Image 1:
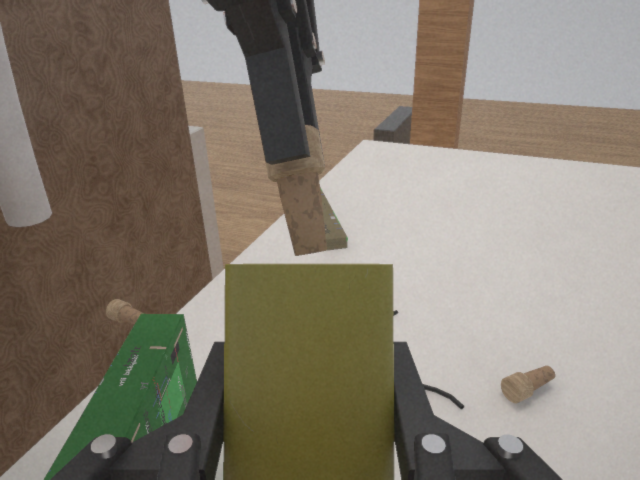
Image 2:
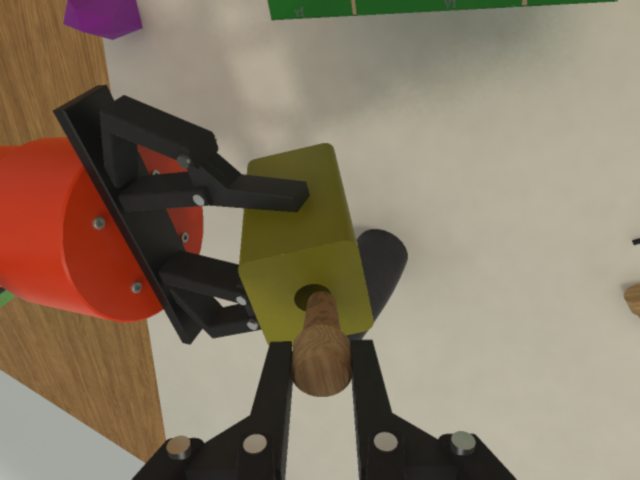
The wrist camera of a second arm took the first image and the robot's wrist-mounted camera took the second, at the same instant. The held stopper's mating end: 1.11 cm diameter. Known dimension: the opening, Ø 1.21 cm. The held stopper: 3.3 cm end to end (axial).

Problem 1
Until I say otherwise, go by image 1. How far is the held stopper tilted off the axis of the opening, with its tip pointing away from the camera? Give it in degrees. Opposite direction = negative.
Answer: 3
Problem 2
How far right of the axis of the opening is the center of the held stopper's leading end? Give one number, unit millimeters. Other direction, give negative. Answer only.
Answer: 0.2
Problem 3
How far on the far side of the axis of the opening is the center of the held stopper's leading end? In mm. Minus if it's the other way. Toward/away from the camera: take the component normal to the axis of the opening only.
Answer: 2.6
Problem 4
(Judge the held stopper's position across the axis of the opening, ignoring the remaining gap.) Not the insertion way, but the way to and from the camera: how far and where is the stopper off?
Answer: 2.6 mm too far from the camera
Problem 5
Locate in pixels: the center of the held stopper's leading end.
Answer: (311, 253)
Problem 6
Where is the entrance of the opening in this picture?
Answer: (310, 263)
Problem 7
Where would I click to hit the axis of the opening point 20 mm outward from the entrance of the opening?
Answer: (310, 188)
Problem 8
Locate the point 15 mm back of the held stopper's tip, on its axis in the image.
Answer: (301, 198)
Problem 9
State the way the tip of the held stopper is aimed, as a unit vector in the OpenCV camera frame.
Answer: [0.18, 0.98, 0.01]
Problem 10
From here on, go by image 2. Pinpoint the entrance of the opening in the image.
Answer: (313, 298)
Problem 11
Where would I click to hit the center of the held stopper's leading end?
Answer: (321, 303)
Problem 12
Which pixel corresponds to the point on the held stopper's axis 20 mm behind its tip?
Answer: (321, 343)
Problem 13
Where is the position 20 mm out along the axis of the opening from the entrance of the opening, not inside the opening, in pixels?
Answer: (317, 346)
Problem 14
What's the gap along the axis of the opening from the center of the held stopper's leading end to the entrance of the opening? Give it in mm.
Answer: 2.9 mm
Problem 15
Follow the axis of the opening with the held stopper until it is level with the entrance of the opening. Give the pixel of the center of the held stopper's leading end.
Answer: (321, 297)
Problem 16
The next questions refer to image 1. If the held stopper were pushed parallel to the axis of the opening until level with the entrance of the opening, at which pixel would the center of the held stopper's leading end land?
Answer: (311, 263)
